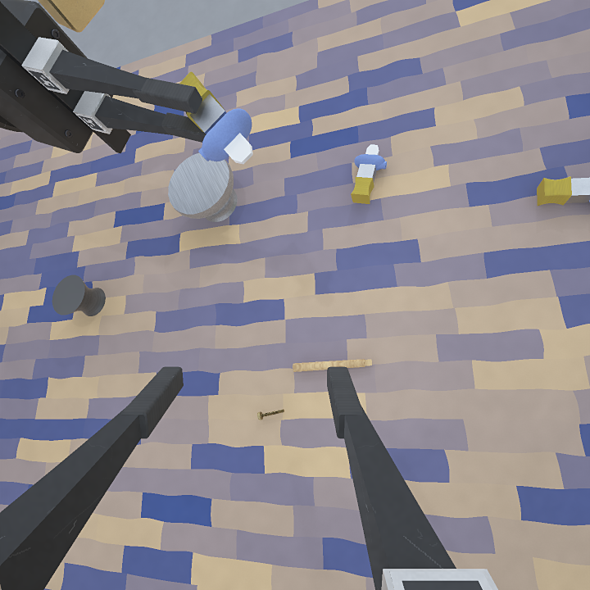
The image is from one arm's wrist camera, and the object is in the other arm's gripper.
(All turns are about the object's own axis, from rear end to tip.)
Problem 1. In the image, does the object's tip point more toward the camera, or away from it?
toward
